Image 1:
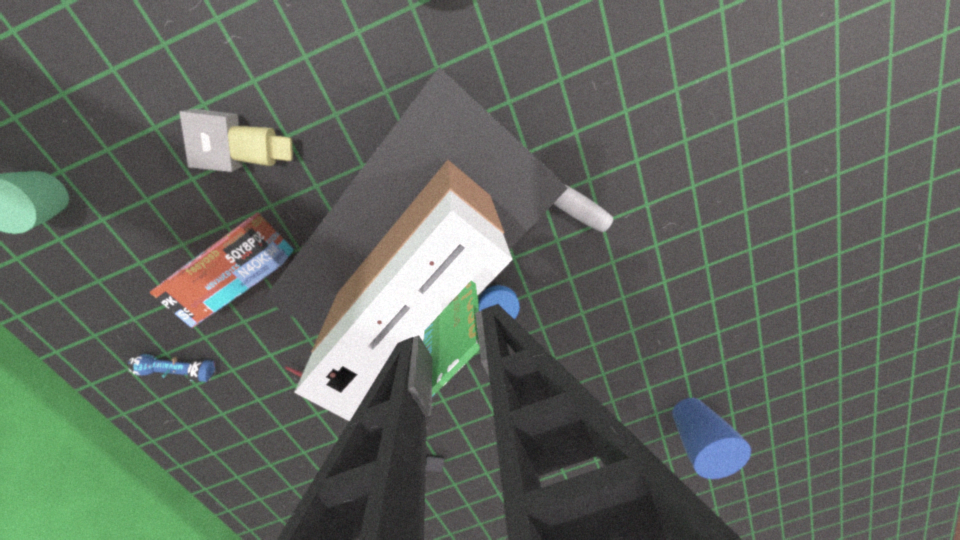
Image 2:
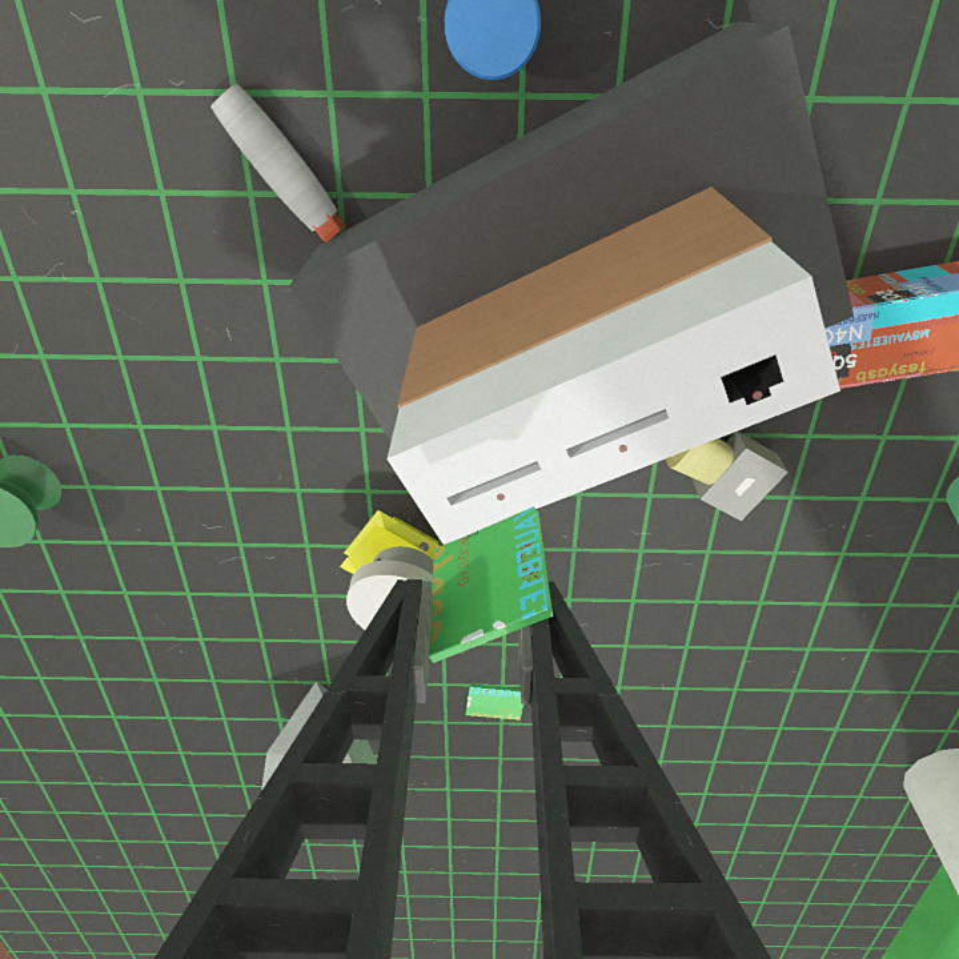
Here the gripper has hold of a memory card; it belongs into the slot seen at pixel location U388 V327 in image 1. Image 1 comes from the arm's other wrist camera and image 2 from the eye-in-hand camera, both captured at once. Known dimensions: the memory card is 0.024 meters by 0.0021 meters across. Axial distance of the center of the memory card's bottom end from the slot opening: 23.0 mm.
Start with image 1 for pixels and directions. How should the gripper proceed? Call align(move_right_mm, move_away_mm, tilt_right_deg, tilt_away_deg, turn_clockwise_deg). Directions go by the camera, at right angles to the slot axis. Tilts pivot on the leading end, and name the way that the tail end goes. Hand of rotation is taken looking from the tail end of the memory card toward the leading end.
align(-20.2, 24.9, 1, -2, 1)

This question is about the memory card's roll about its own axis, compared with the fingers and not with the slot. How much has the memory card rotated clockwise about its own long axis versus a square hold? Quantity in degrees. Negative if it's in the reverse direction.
-28
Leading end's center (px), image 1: (449, 307)
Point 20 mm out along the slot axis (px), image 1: (382, 360)
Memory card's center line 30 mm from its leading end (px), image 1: (449, 370)
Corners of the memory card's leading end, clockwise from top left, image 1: (470, 279), (476, 283), (429, 333), (424, 330)
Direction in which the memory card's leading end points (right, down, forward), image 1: [-0.06, -0.46, 0.89]
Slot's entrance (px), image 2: (616, 434)
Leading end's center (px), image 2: (485, 530)
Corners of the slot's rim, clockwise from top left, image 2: (565, 449), (665, 408), (669, 418), (569, 458)
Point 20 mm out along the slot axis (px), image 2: (629, 481)
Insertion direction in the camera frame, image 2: [0.01, -0.55, 0.83]
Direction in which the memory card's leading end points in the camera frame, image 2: [-0.02, -0.53, 0.84]
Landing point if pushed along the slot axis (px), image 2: (486, 473)
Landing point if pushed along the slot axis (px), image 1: (448, 275)

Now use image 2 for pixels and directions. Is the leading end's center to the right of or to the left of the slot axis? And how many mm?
Left, 31.4 mm

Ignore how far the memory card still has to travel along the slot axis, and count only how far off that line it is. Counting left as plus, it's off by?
31.4 mm
